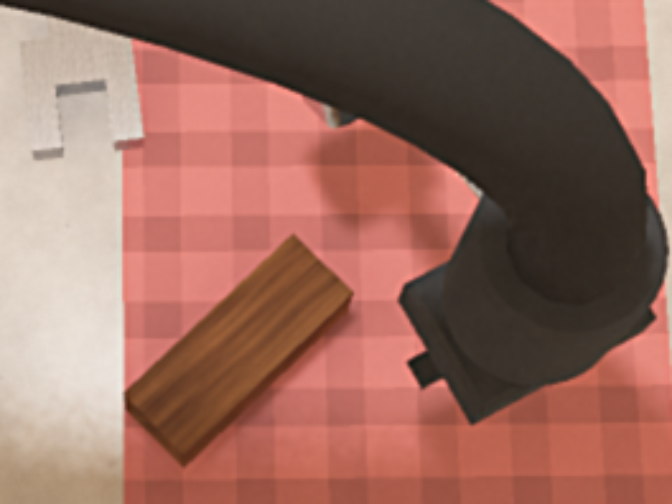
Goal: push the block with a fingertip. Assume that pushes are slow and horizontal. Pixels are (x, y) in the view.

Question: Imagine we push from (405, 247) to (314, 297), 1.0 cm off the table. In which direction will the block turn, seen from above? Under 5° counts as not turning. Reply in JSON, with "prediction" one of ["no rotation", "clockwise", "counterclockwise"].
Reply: {"prediction": "no rotation"}
